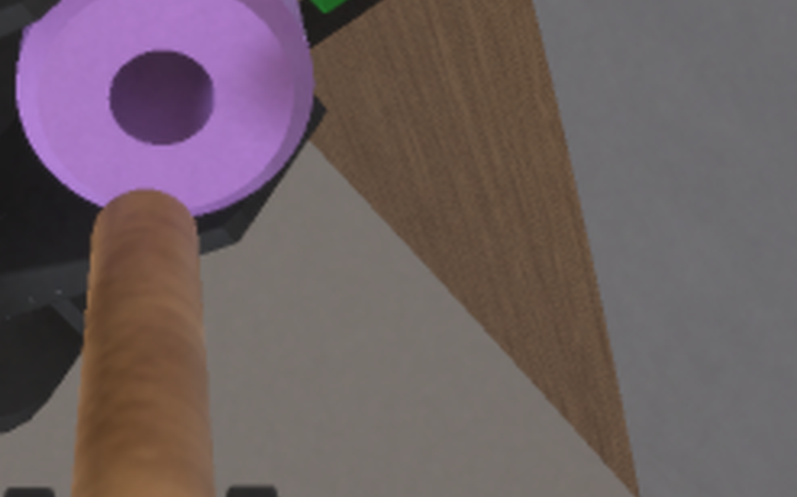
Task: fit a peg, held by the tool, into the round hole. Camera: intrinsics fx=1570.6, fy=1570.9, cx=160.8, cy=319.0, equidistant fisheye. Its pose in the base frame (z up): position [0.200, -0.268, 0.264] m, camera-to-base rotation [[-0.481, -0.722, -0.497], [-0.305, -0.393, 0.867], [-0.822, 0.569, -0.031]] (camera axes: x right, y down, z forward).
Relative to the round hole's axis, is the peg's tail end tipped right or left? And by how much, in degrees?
0°
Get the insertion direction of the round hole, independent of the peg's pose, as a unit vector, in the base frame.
[0.00, 0.94, -0.33]
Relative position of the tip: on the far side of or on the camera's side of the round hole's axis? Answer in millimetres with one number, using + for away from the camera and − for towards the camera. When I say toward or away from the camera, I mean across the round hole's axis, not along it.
7
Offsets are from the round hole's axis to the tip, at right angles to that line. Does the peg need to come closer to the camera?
Yes.
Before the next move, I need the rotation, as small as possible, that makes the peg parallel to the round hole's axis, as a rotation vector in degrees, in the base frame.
[-4, -2, -7]
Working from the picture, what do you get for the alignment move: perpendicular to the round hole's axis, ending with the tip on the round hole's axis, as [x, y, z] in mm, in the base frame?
[5.0, -1.6, -4.5]
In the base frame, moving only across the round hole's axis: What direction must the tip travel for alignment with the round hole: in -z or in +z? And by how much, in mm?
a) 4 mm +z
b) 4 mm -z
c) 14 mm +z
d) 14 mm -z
b
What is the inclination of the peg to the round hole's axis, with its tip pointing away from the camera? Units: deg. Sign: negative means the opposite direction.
8
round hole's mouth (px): (162, 98)
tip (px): (145, 237)
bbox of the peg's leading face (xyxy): [92, 188, 197, 285]
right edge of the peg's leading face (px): (197, 236)
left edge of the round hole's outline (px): (108, 99)
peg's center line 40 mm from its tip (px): (143, 471)
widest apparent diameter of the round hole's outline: 106 px
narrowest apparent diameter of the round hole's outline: 95 px
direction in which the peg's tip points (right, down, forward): [-0.01, -0.43, 0.90]
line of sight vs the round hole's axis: 26°
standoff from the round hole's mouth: 15 mm
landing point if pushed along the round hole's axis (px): (144, 160)
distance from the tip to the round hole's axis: 7 mm
